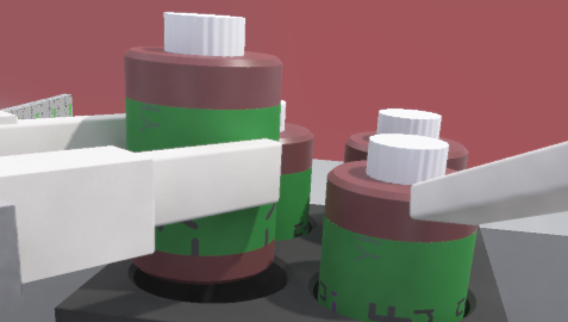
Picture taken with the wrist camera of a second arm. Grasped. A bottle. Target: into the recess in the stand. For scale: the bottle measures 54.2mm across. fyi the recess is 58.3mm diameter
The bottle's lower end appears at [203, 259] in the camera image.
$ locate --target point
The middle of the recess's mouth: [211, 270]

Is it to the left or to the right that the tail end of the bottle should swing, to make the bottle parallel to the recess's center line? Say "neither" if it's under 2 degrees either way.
neither
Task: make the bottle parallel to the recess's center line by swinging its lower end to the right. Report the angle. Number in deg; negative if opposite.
0
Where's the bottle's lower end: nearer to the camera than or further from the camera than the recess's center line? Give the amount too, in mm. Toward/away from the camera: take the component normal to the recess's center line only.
Further, 3.9 mm
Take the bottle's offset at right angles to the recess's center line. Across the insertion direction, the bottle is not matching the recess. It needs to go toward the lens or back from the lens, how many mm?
Toward the lens, 3.9 mm.
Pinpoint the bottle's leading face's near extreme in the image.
[202, 284]
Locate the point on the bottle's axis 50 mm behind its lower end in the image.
[204, 128]
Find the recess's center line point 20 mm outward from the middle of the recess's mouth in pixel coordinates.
[212, 220]
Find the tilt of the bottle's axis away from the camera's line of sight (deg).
70 degrees
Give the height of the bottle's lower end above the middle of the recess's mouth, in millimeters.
3.0 mm
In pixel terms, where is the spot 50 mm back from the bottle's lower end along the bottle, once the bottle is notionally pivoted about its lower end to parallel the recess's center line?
[204, 128]
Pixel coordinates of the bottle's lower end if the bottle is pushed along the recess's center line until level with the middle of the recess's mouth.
[203, 266]
